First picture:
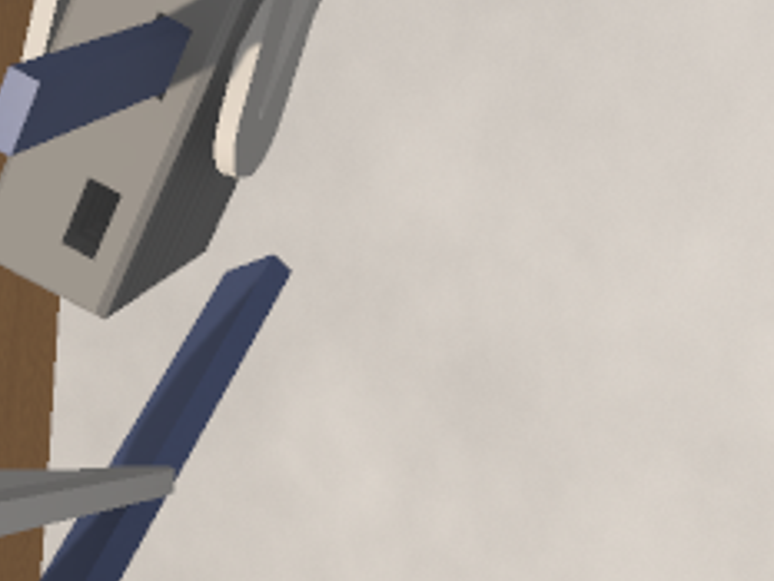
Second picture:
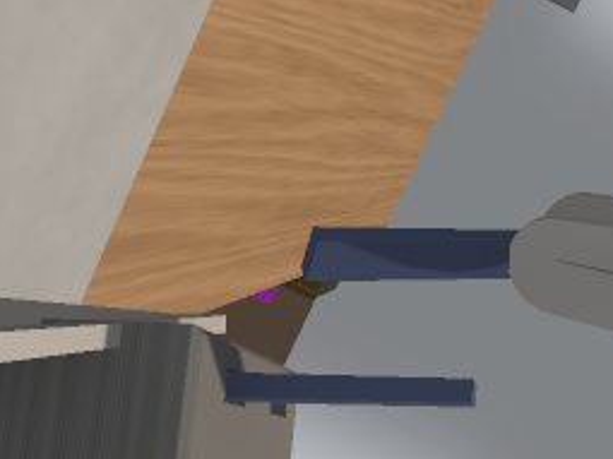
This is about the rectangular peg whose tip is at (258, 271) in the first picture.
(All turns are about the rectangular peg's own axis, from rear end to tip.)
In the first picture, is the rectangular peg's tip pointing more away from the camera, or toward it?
Away
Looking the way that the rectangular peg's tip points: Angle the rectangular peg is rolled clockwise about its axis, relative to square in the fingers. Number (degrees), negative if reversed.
-17
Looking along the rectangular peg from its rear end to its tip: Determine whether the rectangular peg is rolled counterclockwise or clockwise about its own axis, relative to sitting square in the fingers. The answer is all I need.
Counterclockwise
